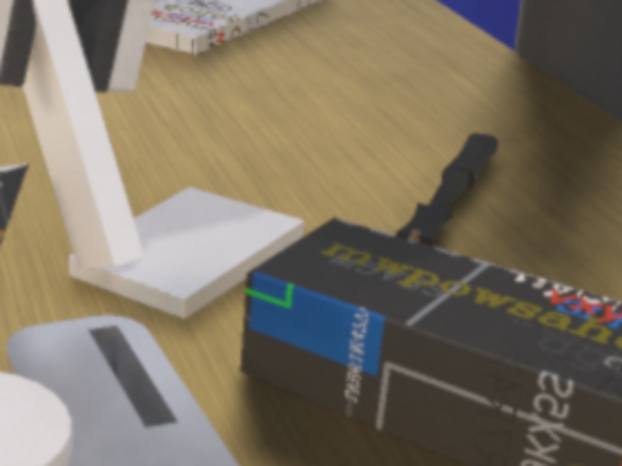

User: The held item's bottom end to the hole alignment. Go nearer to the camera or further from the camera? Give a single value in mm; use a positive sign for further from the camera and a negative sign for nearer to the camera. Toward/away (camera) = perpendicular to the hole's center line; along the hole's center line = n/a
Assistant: -12.6

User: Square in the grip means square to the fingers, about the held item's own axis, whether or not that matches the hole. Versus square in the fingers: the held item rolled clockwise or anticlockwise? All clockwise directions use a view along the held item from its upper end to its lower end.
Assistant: clockwise

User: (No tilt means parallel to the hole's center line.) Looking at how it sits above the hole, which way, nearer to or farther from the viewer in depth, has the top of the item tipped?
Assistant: Away from the viewer

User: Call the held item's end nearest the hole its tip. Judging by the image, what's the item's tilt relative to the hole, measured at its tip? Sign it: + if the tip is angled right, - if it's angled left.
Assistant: 17°

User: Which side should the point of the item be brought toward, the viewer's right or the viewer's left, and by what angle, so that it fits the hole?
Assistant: The viewer's left, 17°

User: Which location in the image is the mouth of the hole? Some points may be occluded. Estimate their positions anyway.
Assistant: (130, 373)

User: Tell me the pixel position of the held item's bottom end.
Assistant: (109, 265)

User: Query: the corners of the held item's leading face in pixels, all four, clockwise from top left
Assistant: (78, 271), (104, 263), (144, 258), (115, 267)

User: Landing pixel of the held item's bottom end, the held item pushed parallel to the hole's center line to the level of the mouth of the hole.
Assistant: (109, 342)

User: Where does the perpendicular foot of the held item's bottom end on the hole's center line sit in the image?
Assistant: (131, 293)
